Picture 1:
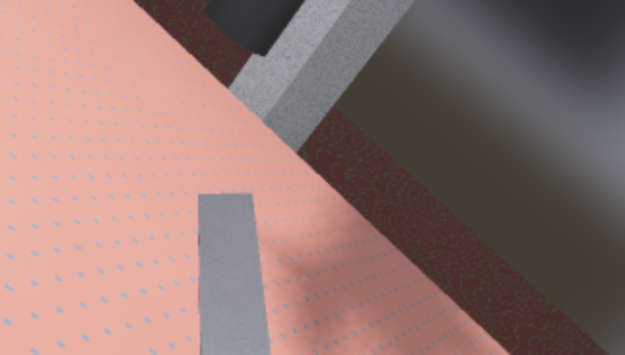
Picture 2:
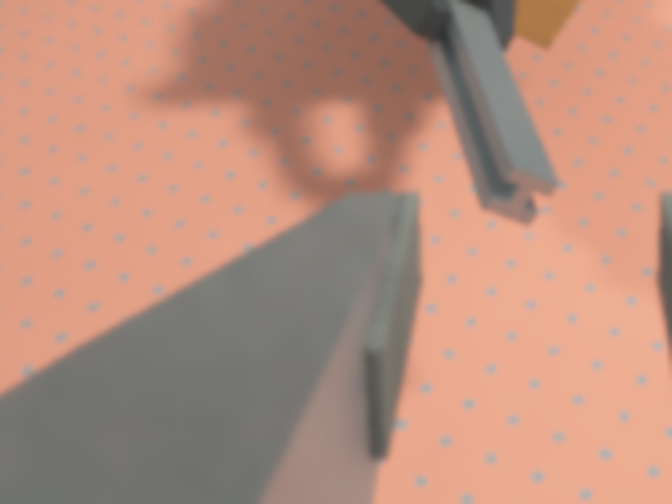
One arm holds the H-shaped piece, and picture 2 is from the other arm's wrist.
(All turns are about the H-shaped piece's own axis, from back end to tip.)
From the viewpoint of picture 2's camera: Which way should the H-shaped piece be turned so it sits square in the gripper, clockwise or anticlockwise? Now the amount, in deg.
clockwise, 1°
